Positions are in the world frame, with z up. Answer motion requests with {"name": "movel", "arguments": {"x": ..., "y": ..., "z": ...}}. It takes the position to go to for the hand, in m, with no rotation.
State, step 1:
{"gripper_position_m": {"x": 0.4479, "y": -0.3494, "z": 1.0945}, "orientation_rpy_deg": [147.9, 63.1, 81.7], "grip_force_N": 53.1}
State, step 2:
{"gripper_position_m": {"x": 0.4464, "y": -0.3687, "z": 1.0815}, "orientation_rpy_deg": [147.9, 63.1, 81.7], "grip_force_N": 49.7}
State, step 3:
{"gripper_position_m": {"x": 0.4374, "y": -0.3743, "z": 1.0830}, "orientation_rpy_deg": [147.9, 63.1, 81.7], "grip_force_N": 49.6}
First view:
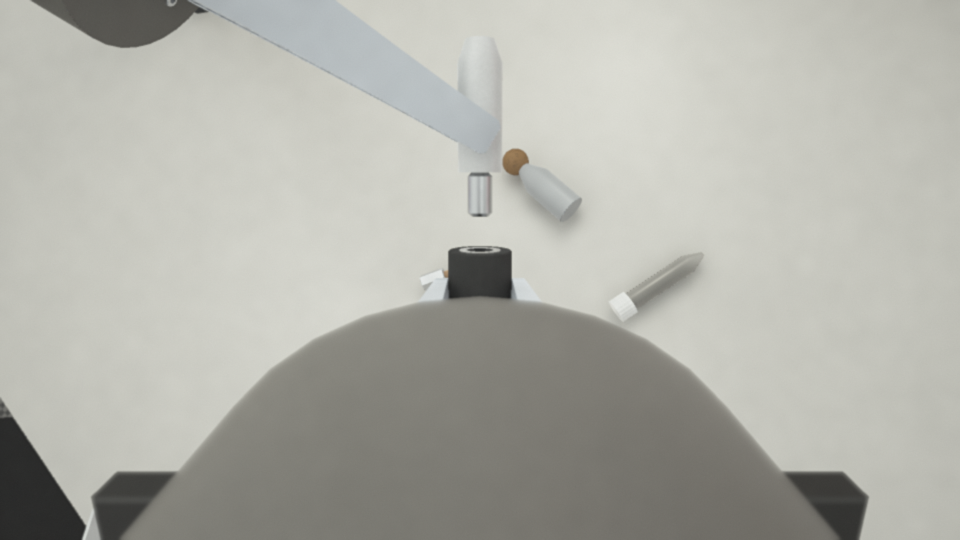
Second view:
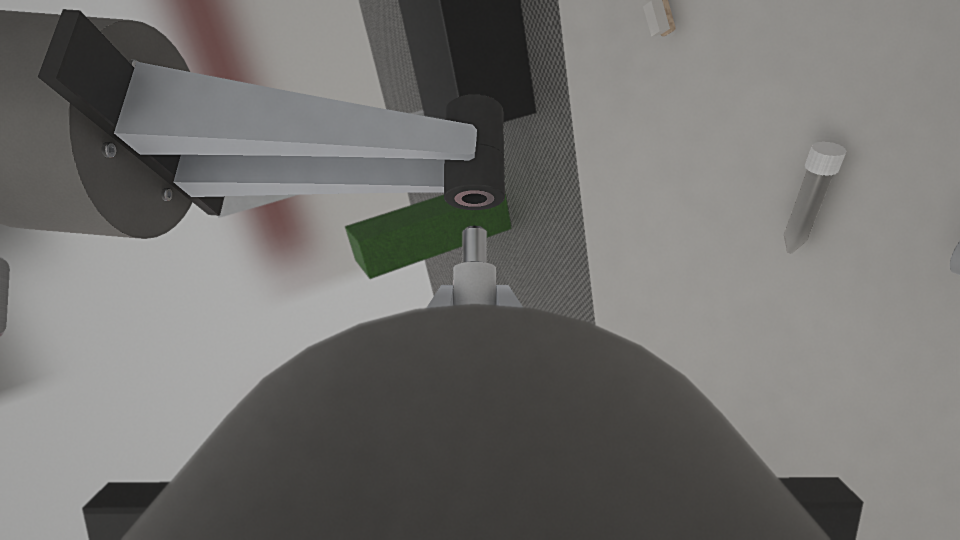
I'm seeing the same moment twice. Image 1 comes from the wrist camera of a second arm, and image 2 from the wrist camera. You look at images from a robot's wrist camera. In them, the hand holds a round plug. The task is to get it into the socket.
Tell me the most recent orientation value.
[147.9, 63.1, 81.7]
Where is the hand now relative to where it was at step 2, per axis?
{"x": -0.0090, "y": -0.0056, "z": 0.0015}
